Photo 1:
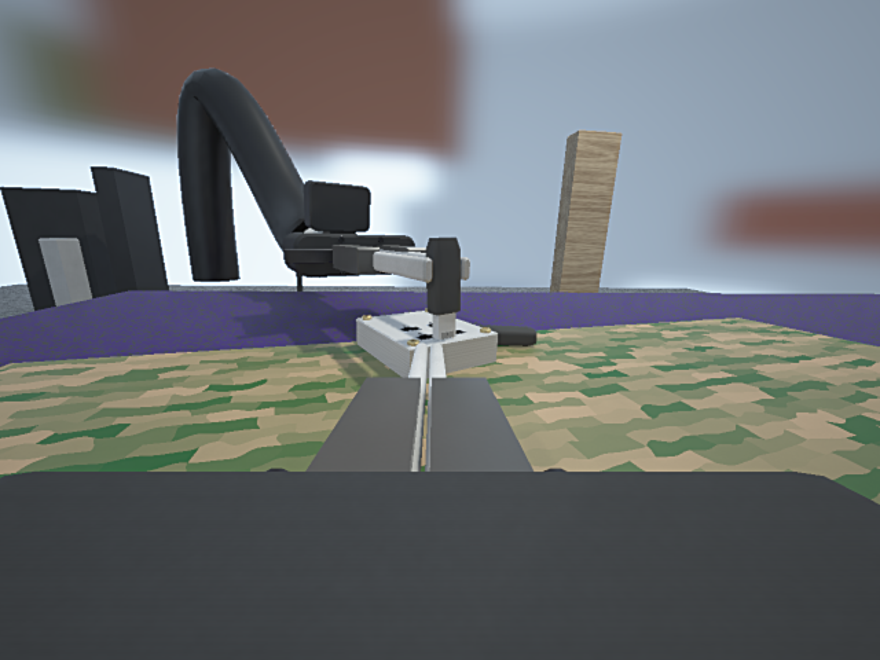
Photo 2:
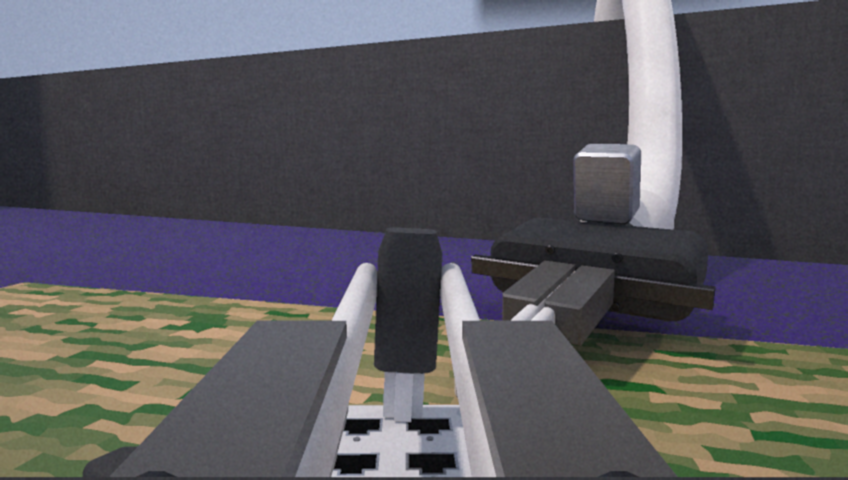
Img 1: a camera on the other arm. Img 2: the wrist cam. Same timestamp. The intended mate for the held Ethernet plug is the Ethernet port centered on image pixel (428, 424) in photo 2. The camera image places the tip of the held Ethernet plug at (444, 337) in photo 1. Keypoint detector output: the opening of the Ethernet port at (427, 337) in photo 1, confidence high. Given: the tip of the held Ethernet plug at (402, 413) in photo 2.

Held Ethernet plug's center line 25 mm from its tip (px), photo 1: (443, 294)
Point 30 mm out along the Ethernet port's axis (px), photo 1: (428, 285)
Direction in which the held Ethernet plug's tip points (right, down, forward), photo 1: [0.02, 0.96, 0.27]
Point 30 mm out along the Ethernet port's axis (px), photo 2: (429, 324)
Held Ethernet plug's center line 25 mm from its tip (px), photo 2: (406, 333)
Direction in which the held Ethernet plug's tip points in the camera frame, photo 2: [-0.05, 0.99, 0.16]
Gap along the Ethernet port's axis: 0 mm
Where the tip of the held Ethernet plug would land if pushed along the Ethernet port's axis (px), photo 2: (402, 414)
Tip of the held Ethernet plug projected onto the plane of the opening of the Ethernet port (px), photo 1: (444, 338)
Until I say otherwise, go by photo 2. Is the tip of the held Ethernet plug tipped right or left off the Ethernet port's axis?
Left
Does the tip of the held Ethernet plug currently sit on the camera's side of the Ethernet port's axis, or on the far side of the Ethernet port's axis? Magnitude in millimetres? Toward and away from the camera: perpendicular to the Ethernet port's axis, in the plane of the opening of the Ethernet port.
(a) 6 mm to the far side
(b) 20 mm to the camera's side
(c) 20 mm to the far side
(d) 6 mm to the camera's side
a
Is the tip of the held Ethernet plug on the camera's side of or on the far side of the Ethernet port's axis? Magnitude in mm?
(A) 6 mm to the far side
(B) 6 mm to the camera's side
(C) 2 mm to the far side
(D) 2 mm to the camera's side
A
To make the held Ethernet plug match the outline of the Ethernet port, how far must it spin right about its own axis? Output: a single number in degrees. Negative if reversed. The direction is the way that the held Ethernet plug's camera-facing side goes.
1
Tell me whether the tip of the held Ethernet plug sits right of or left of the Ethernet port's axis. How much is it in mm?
8 mm left
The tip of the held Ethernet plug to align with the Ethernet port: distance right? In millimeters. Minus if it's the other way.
8
